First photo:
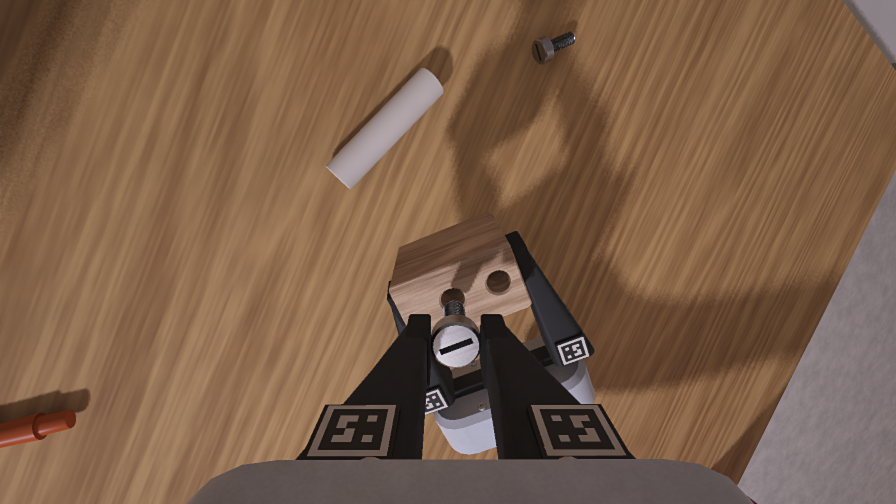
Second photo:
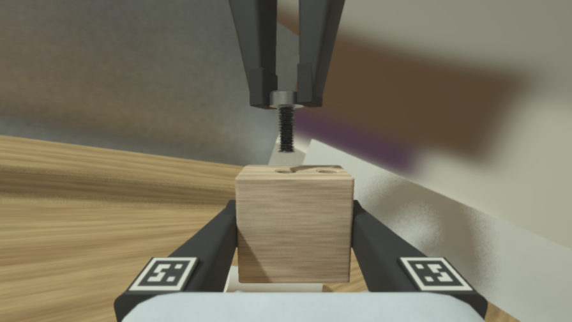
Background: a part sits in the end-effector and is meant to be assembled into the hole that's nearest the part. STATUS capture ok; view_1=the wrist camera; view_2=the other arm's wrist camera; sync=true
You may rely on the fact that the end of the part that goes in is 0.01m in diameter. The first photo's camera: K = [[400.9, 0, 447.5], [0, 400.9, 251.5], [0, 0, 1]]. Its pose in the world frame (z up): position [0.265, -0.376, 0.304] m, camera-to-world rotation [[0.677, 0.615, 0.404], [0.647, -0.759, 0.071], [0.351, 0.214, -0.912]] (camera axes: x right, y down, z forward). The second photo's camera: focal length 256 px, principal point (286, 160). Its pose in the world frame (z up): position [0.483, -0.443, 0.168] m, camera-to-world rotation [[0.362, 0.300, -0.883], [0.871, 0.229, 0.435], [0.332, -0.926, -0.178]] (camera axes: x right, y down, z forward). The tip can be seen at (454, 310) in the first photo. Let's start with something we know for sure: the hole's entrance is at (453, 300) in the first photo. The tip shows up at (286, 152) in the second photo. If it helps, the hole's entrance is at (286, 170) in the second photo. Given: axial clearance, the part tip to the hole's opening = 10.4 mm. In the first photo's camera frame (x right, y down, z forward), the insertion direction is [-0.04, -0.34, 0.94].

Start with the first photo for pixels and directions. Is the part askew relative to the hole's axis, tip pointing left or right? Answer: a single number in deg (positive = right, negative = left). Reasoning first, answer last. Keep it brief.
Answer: Tip at (454, 310)
30 mm back along its center line: (455, 342)
If it were straight, that would be at (458, 347)
The difference has a component of 1.8 px left
At about 2.65 px/mm, that's 1.8 / 2.65 = 0.7 mm
Its tail end leans asin(0.7 / 30) = 1° that way, so its tip points right
Answer: +1
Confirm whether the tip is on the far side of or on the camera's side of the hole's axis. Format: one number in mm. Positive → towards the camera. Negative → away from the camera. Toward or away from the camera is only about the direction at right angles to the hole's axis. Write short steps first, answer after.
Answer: The first photo: tip at (454, 310), hole at (453, 300)
The second photo: tip at (286, 152), hole at (286, 170)
Let g be the gap along the axis, d the offset away from the first photo's camera, and s the offset to the right in the first photo
s ≈ 0.0 mm
In the first photo it looks 4.5 mm out along the axis: 0.45 g + 0.89 d = 4.5
In the second photo it looks 10.2 mm out along the axis: 0.98 g - 0.2 d - 0.06 s = 10.2
Solving: g = 10.4 mm, d = -0.2 mm
Answer: +0.2
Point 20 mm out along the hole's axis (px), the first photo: (455, 321)
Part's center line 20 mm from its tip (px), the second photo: (286, 116)
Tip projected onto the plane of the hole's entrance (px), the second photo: (286, 170)
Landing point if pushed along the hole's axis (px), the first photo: (452, 299)
